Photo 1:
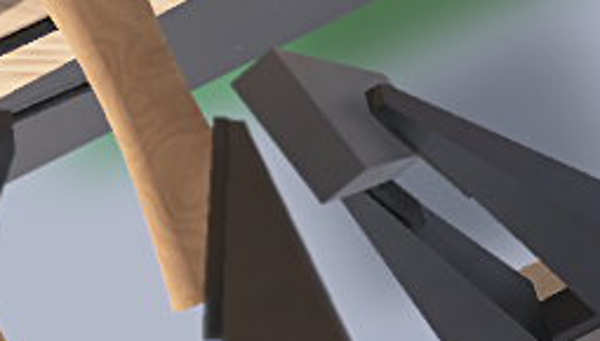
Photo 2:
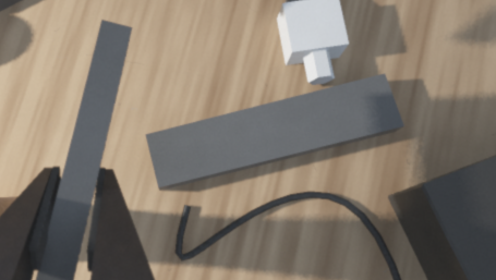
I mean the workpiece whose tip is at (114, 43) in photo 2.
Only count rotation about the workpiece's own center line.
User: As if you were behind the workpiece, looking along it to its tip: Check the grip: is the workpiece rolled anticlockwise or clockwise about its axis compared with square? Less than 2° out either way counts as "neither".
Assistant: Clockwise
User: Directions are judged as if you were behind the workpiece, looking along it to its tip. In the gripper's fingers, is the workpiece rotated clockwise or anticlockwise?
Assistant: Clockwise
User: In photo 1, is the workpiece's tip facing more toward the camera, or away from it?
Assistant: Toward
